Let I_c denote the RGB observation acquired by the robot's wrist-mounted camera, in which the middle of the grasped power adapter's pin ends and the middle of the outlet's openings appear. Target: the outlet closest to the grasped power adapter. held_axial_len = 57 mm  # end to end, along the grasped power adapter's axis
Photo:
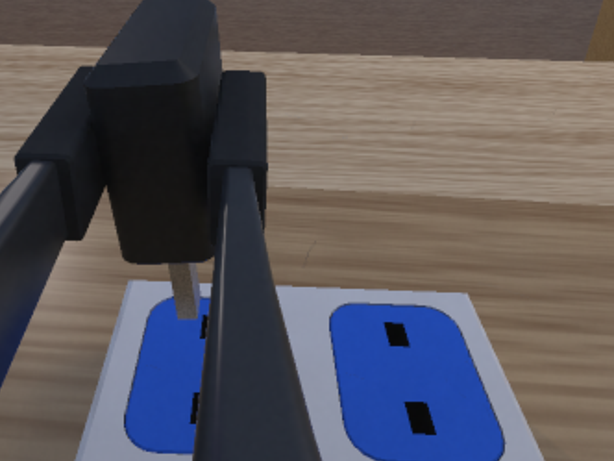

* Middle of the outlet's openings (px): (207, 364)
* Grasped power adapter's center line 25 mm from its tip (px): (181, 175)
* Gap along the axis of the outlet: 25.4 mm
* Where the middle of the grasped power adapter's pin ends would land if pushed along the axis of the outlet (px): (197, 350)
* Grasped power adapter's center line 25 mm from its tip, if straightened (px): (193, 175)
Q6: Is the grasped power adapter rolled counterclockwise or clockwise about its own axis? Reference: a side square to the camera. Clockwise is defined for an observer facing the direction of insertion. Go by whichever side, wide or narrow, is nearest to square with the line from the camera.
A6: Clockwise
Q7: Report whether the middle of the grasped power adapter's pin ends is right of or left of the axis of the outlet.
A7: Left
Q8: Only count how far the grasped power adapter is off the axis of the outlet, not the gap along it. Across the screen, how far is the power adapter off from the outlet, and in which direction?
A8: 2.4 mm to the left
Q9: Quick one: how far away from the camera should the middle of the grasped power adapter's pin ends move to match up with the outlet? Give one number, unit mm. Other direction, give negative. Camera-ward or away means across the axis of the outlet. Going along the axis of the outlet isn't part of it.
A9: -4.0
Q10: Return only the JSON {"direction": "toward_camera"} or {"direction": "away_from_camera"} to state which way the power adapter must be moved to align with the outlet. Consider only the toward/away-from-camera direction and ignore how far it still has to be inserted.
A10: {"direction": "toward_camera"}
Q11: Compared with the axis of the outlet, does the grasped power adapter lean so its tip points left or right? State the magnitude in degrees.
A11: 6 degrees right
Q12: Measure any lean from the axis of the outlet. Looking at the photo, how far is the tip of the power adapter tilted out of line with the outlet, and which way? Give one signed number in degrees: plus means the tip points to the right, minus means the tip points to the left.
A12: 6°
